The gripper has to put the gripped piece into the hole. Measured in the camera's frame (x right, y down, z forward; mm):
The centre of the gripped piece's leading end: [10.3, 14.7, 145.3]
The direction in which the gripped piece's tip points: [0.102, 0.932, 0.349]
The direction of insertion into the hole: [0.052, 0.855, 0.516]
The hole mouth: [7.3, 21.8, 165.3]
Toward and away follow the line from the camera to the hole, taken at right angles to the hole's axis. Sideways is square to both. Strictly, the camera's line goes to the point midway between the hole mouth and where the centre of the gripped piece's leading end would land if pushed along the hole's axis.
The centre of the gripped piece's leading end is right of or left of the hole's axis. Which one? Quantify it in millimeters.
Right, 4.3 mm

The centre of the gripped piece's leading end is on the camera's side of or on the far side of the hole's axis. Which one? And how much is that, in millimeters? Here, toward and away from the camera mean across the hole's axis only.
Camera's side, 13.3 mm

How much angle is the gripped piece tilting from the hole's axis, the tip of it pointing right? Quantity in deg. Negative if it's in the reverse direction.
3

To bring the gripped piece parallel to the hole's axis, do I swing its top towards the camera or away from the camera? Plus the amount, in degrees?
Towards, 10°
